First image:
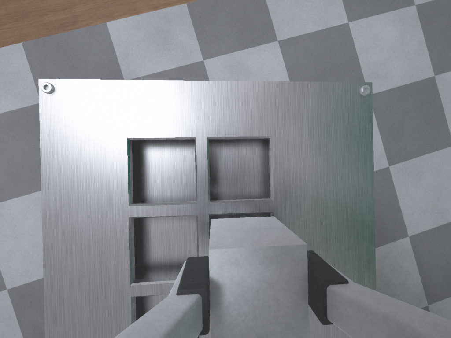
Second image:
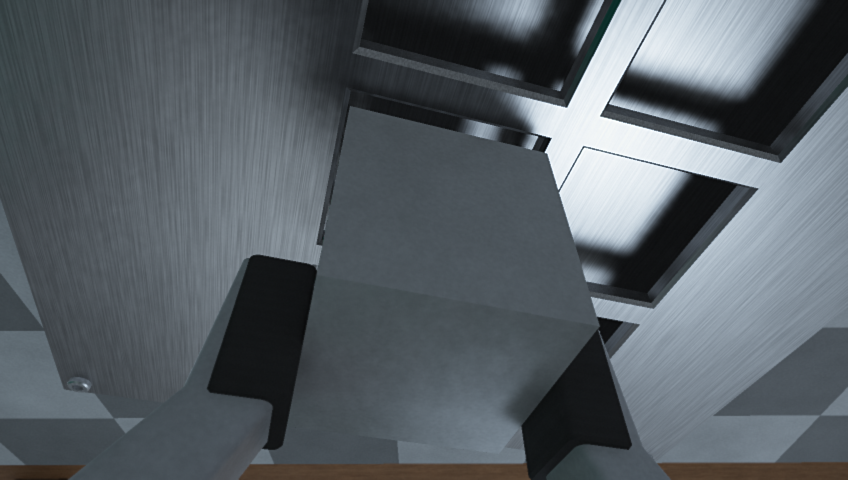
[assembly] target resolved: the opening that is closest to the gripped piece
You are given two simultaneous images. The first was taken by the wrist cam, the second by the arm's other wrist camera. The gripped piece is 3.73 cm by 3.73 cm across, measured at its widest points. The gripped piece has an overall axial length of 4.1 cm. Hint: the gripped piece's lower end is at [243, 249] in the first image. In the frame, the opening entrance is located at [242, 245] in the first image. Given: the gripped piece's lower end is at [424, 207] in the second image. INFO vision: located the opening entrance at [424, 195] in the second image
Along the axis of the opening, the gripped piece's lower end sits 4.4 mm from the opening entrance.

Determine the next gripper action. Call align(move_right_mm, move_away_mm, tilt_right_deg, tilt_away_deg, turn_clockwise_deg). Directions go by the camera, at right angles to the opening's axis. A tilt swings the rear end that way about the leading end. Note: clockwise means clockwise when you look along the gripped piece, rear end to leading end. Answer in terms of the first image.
align(0.1, -0.3, 0, 0, 0)
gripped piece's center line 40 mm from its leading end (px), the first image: [259, 295]
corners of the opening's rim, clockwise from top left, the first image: [210, 215], [272, 213], [273, 274], [211, 278]
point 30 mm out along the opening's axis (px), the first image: [251, 273]
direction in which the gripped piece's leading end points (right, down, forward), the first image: [-0.07, -0.01, 1.00]
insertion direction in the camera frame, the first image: [-0.07, 0.00, 1.00]
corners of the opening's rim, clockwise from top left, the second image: [350, 93], [545, 140], [479, 272], [321, 242]
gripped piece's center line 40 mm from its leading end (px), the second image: [425, 377]
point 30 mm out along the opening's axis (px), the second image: [424, 305]
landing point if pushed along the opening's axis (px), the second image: [424, 194]
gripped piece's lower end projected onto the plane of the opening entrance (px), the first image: [242, 246]
